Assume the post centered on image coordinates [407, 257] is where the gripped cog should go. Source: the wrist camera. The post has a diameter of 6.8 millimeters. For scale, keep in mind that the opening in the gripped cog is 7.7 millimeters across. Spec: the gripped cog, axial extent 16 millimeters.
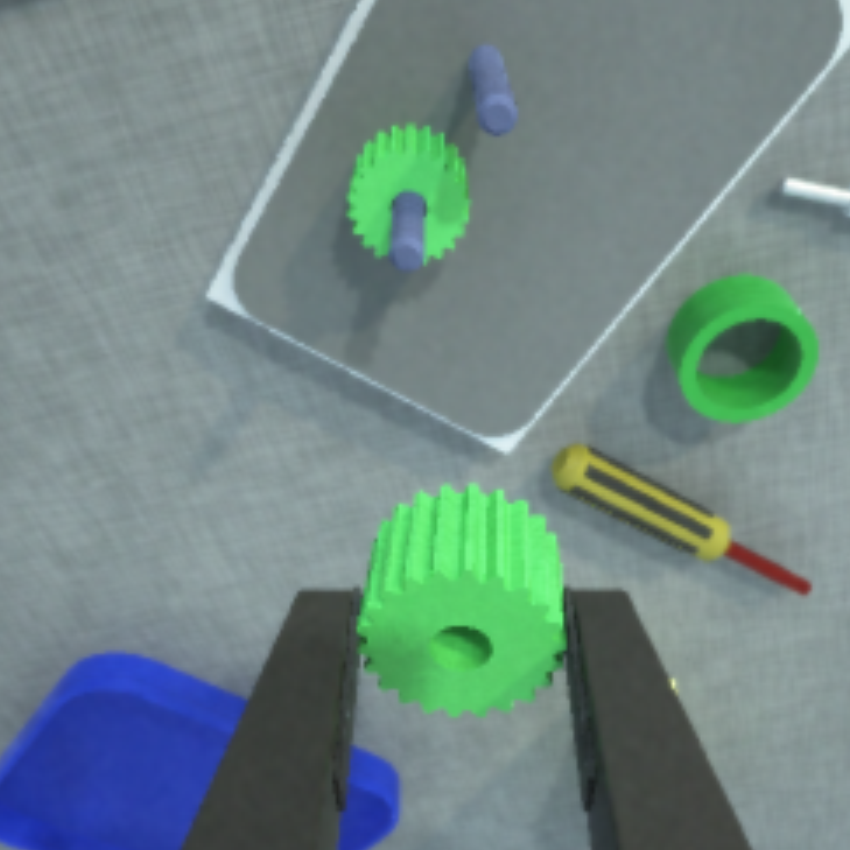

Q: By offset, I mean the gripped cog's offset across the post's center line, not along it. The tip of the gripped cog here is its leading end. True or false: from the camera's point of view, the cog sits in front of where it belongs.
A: False

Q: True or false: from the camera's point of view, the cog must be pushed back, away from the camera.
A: False

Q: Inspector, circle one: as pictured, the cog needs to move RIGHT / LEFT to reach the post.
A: Left

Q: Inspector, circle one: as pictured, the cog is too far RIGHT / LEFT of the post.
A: Right

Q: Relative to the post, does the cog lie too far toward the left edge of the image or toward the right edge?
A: It lies too far toward the right edge.

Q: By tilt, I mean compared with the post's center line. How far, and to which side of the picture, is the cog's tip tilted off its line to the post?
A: 4.1° to the right

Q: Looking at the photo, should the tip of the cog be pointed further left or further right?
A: It should be pointed further left.

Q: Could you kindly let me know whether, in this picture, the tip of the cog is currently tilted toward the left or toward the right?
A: The tip is tilted toward the right.
